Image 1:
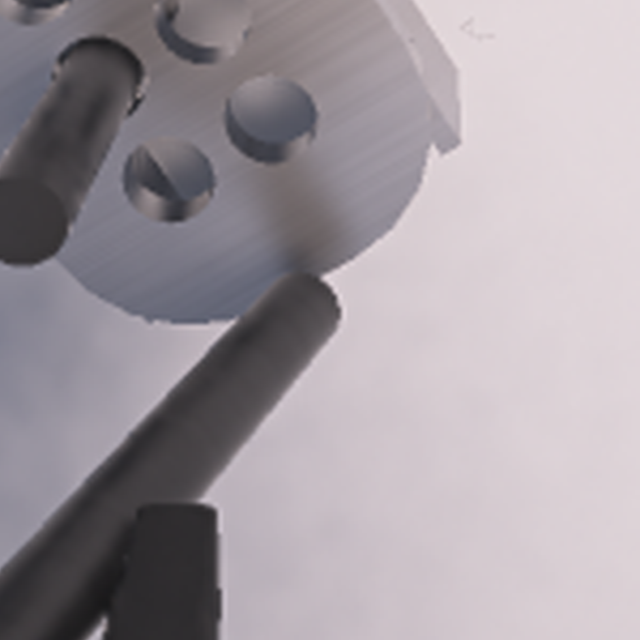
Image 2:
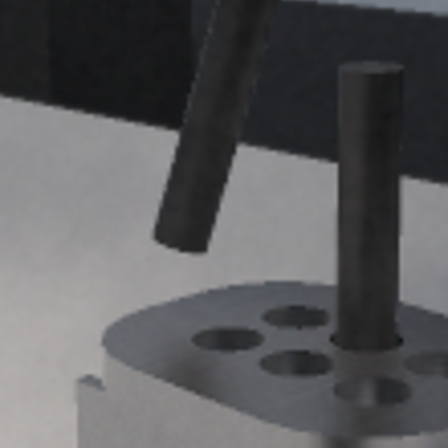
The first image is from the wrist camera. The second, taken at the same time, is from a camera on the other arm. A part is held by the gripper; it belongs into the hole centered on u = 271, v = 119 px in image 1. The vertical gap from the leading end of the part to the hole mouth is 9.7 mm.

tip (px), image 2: (179, 243)
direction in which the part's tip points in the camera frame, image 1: [0.27, -0.22, 0.94]
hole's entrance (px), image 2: (228, 338)

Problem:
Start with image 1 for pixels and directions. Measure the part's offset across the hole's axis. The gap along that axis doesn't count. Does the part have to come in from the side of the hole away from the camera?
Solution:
Yes

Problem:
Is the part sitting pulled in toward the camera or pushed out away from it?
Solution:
Pushed out away from the camera, 19 mm.
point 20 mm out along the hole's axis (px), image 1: (254, 184)
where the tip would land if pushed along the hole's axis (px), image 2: (180, 300)
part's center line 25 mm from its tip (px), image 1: (219, 404)
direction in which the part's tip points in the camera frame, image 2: [-0.27, 0.93, 0.27]
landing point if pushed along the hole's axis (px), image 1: (308, 273)
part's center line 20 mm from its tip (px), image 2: (212, 125)
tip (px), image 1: (303, 309)

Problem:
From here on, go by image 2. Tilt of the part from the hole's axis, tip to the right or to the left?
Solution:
left

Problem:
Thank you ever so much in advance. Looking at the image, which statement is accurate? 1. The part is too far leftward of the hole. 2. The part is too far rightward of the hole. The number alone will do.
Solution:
1
